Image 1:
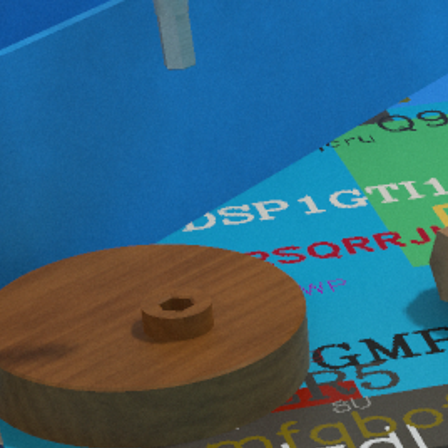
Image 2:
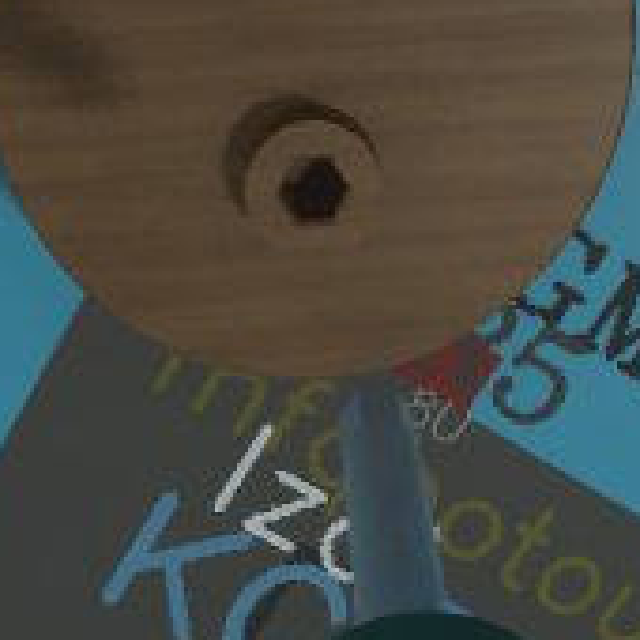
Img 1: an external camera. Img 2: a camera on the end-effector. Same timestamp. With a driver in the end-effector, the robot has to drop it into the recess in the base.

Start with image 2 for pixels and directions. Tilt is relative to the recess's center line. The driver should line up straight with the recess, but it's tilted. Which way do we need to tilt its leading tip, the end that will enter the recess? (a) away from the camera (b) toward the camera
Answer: b
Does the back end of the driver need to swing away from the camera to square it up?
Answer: Yes
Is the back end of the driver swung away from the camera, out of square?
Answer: No
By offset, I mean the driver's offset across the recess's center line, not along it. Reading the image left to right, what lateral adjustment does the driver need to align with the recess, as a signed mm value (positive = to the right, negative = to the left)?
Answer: -4 mm
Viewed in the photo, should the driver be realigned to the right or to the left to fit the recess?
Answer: Left
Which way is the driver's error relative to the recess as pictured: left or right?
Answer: Right
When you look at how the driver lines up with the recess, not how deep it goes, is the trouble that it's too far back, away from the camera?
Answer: Yes
